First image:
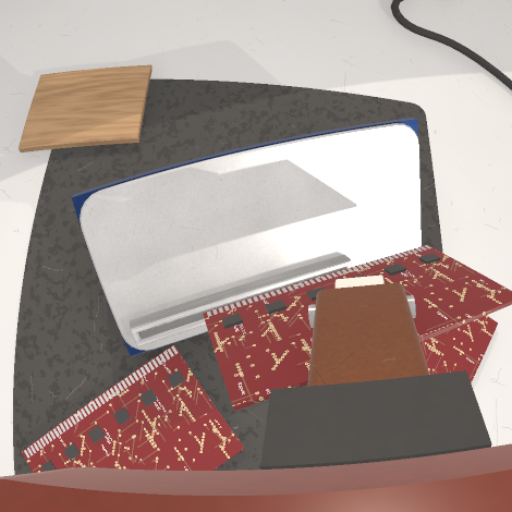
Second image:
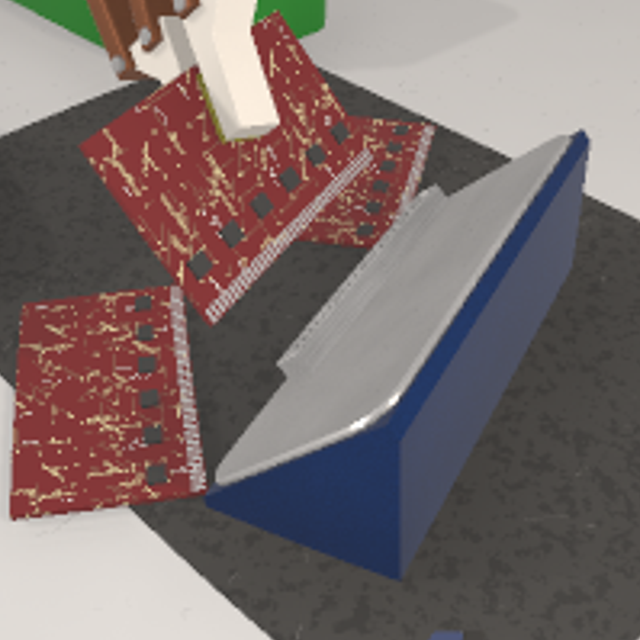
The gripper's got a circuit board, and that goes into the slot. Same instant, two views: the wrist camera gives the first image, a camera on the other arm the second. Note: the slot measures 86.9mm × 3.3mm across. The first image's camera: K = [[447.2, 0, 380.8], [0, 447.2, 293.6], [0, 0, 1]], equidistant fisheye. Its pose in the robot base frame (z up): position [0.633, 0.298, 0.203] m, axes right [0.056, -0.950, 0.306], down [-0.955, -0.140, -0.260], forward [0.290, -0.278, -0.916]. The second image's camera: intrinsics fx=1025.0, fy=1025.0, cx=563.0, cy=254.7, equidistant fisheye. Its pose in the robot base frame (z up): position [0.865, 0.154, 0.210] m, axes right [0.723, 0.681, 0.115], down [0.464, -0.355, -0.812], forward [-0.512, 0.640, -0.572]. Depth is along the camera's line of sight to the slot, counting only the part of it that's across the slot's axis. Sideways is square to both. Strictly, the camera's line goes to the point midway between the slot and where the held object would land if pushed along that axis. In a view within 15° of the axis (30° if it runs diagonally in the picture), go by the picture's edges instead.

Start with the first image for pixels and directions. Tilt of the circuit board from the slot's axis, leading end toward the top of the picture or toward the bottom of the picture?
down
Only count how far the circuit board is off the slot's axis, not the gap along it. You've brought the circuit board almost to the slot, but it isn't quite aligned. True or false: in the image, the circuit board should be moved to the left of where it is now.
True
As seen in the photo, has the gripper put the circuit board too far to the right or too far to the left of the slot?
It has put it too far to the right.
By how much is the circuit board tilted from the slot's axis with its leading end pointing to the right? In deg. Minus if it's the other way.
0
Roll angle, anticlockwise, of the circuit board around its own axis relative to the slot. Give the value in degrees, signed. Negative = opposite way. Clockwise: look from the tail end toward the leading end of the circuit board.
0
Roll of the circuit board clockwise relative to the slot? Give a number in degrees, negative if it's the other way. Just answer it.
0
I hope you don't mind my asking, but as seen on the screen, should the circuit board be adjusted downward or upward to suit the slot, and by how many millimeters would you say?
Downward, 15 mm
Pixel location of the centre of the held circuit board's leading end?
(323, 277)
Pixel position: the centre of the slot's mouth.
(245, 302)
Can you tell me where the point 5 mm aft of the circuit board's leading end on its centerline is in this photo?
(328, 282)
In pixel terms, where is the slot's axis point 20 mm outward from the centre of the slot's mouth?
(258, 329)
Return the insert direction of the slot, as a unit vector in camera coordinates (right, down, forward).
[-0.47, -0.44, 0.76]
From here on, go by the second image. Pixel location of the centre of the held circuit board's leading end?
(301, 232)
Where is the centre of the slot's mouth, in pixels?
(363, 263)
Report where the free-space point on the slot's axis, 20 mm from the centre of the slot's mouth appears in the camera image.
(321, 209)
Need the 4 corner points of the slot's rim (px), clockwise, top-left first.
(420, 194), (427, 190), (294, 349), (287, 353)
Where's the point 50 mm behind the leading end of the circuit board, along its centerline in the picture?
(190, 72)
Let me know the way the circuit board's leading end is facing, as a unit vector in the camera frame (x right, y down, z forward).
[0.51, 0.79, 0.33]
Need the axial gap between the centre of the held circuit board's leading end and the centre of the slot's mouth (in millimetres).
22 mm
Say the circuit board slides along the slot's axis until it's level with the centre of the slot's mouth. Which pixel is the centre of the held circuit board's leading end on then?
(353, 297)
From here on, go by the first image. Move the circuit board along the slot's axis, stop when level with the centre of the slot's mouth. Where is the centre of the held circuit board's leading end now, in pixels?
(302, 253)
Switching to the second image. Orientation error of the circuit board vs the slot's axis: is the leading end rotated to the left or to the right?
left
